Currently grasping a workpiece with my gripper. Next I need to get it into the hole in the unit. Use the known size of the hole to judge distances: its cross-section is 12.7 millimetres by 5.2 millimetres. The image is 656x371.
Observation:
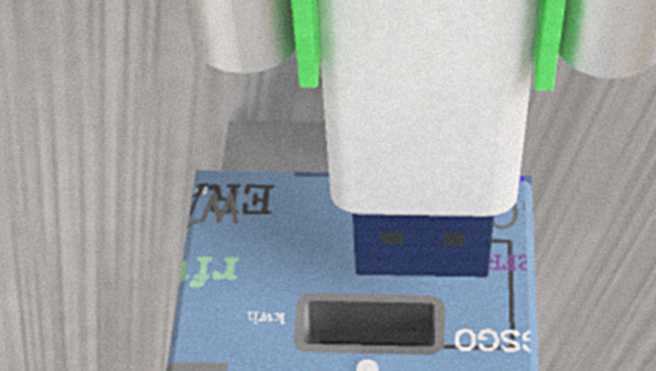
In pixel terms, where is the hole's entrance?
(369, 323)
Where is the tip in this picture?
(422, 258)
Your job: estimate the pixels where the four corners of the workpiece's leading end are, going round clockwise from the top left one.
(357, 237), (488, 239), (488, 279), (355, 276)
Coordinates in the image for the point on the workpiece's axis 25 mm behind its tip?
(426, 50)
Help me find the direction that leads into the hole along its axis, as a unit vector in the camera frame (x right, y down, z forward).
[0.02, 0.53, 0.85]
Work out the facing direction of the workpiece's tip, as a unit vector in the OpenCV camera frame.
[0.02, 0.53, 0.85]
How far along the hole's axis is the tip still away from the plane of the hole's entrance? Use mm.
8.8 mm
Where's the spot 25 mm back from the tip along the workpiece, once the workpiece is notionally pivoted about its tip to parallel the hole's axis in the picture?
(426, 50)
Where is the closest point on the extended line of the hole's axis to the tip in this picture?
(367, 268)
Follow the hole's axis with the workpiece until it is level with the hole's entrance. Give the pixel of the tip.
(420, 313)
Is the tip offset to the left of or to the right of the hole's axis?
right
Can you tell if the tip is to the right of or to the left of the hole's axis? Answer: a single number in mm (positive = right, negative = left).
5.0
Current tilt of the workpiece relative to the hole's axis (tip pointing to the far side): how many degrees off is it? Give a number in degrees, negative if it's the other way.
0
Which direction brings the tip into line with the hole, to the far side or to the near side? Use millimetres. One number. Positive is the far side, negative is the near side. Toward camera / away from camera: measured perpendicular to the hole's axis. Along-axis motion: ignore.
-1.1
